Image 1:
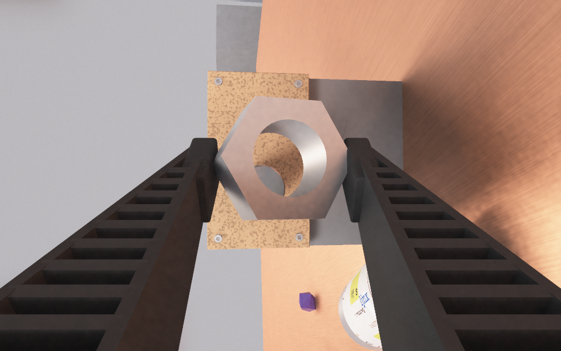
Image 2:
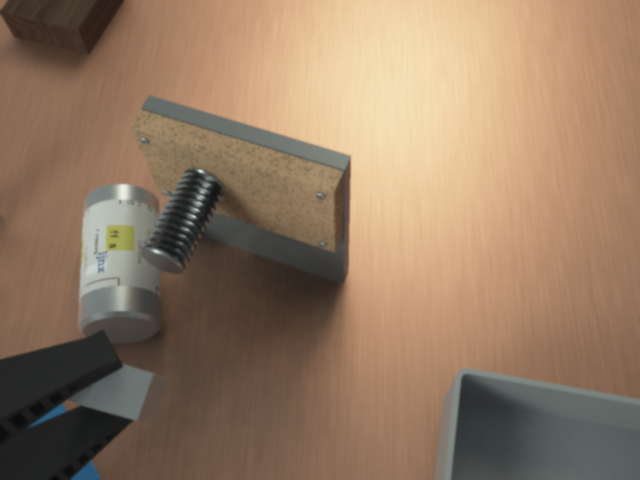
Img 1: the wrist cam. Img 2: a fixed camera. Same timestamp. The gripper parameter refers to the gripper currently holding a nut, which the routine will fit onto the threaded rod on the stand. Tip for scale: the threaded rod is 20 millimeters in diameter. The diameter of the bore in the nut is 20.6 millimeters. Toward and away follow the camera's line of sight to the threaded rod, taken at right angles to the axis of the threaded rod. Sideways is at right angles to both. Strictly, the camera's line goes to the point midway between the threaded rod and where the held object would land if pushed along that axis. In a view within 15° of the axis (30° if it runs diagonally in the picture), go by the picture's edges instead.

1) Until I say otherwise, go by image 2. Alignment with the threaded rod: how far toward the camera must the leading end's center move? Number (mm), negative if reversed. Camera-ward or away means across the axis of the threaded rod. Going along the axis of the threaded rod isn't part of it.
-3
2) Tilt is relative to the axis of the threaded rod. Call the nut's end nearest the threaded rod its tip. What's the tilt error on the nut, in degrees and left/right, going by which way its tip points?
9° left
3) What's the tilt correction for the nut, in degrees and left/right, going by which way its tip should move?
9° right
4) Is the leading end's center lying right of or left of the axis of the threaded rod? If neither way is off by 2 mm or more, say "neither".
right
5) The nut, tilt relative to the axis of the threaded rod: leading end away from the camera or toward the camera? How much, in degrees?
toward, 9°
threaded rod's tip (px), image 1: (261, 188)
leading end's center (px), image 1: (271, 166)
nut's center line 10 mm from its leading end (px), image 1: (282, 161)
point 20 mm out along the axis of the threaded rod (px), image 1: (266, 188)
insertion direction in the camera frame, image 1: [-0.12, 0.04, 0.99]
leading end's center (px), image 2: (122, 364)
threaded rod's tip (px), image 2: (160, 262)
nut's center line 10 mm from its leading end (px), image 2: (113, 390)
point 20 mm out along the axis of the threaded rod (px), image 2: (137, 305)
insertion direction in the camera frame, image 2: [0.36, -0.83, 0.43]
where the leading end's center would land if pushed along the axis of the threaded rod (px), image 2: (175, 266)
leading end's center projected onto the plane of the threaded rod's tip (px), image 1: (260, 172)
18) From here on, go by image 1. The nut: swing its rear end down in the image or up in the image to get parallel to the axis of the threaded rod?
down
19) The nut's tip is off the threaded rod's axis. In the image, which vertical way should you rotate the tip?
Up
